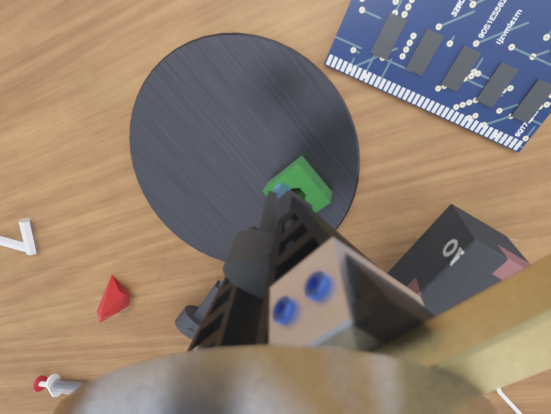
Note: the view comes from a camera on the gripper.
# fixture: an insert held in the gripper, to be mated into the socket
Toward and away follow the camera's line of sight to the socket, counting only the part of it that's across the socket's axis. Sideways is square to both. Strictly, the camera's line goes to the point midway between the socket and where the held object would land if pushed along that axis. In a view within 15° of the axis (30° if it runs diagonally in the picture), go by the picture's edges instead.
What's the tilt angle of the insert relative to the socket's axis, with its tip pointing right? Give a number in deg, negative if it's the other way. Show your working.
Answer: Tip at [282, 190]
50 mm back along its center line: [262, 275]
If it were straight, that would be at [246, 260]
The difference has a component of 20.0 px right
At about 3.8 px/mm, that's 20.0 / 3.8 = 5.3 mm
Its back end leans asin(5.3 / 50) = 6° that way, so its tip points left
=> -6
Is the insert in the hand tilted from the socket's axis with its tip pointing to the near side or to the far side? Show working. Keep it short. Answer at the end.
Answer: If it were straight, the insert would be seen about 24° from end-on
It's seen about 28° from end-on
Its back end leans 28 - 24 = 4° to the far side, so its tip points to the near side
=> near side
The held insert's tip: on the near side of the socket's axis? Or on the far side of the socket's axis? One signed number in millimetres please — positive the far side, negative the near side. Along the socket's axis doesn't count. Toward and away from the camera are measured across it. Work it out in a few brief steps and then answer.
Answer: Tip at [282, 190], socket at [295, 196]
Gap along the axis ≈ 6.6 mm
Pushed straight in, it lands at [285, 184]
Its miss has a component of 7.2 px to the near side
Scale that way ≈ 2.2 px/mm
Offset = 7.2 / 2.2 = 3.3 mm
=> -3.3
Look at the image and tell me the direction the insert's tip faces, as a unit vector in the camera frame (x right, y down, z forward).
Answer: [0.13, -0.50, 0.86]
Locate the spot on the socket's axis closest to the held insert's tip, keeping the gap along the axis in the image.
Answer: [293, 203]
